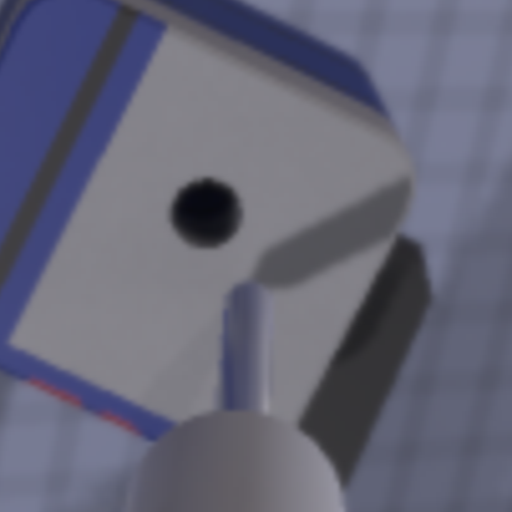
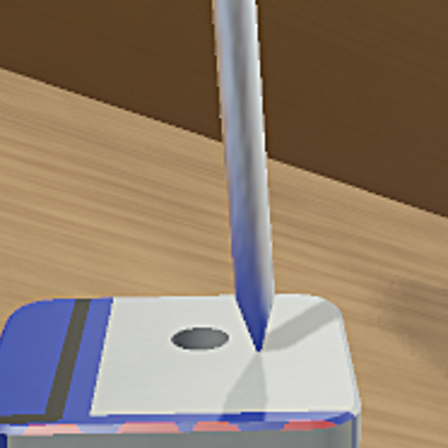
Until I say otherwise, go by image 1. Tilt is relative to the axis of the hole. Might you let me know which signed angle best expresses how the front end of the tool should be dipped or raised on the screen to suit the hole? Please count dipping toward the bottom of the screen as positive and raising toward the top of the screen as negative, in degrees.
+2°
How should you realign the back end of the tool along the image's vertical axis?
Tilt it up
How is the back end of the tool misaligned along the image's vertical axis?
Tilted down
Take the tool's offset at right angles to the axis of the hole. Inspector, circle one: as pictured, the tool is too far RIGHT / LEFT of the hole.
Right
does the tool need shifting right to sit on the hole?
no
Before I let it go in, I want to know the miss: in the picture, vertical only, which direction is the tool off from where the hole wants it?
Down
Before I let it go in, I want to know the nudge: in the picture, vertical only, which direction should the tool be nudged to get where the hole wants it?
Up
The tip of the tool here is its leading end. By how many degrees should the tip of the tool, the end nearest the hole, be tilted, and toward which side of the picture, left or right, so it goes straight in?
4° to the left
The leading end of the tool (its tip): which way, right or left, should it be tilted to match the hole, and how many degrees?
Left, 4°
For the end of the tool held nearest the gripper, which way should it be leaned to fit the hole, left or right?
right
